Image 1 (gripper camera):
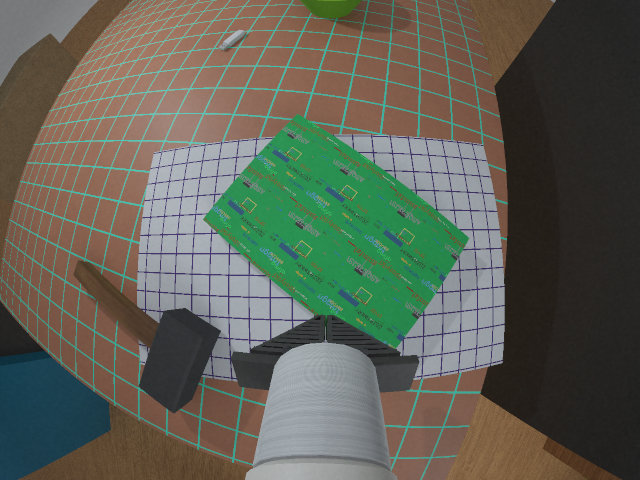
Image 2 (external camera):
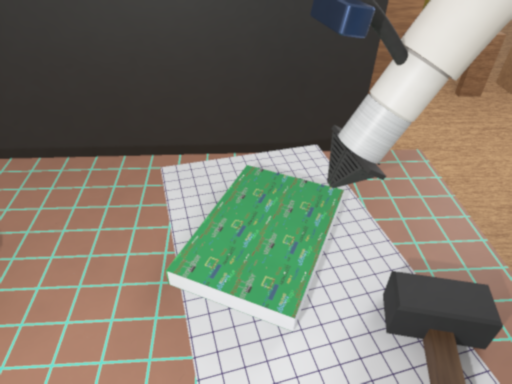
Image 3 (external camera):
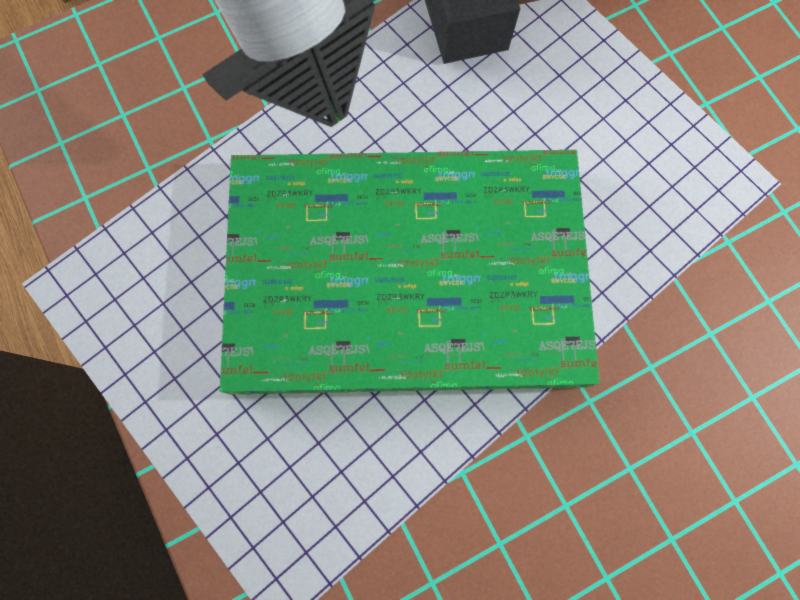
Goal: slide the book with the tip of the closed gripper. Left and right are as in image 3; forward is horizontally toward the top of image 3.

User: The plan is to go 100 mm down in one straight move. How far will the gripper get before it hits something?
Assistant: About 56 mm
